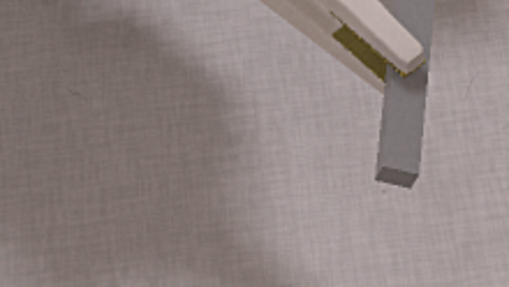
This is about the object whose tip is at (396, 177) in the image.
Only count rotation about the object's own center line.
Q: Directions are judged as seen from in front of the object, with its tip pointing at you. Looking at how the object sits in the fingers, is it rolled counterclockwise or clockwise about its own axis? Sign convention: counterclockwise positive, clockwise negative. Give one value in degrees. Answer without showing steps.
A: -18.5
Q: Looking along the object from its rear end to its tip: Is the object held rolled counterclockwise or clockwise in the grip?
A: Counterclockwise
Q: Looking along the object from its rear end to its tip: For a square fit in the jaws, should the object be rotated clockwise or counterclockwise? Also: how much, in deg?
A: Clockwise, 18.5°
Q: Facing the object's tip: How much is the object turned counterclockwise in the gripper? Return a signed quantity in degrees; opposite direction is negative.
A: -18.5
